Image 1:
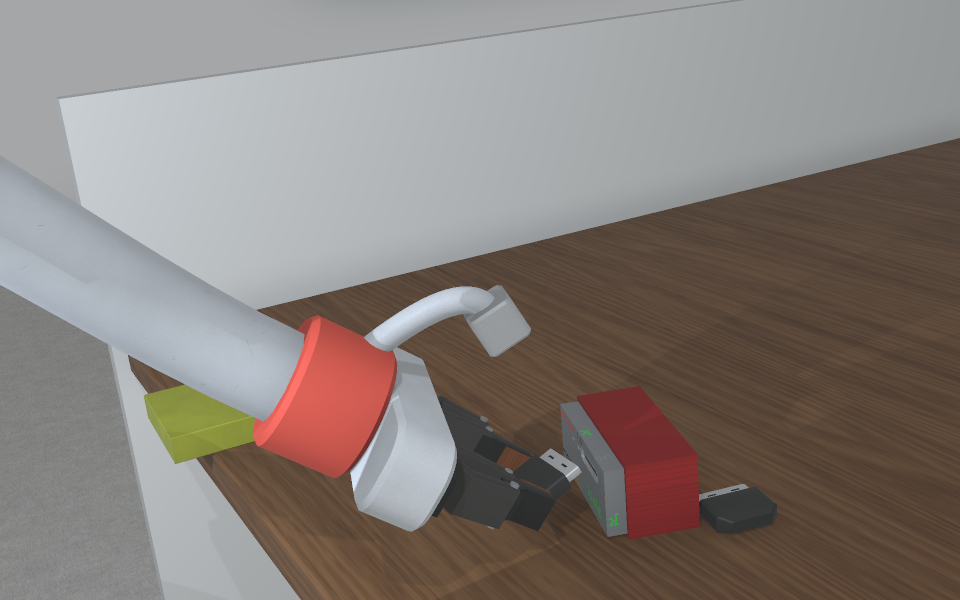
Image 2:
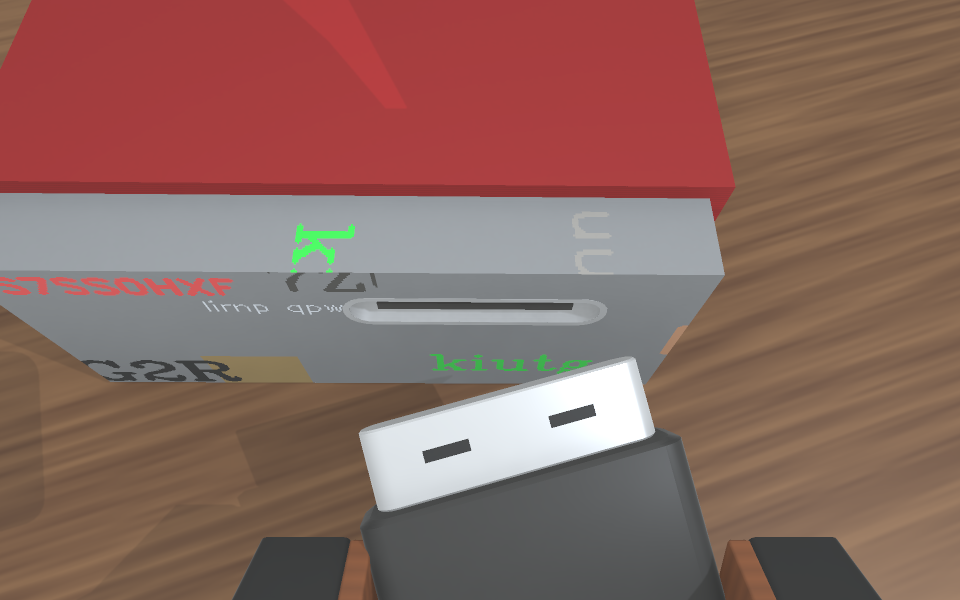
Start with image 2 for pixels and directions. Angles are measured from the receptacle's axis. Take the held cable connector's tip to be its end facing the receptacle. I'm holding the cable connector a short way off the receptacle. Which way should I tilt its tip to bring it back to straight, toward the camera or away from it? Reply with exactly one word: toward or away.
away

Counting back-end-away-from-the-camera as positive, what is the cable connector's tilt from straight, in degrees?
25 degrees

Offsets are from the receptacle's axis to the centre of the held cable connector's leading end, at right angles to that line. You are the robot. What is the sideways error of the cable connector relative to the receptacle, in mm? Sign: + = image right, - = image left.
+2.7 mm

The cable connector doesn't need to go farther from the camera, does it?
Yes, it does.

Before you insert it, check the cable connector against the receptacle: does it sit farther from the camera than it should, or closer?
Closer

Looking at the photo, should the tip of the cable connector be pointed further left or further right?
It should be pointed further right.

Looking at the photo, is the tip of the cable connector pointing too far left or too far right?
It's pointing too far left.
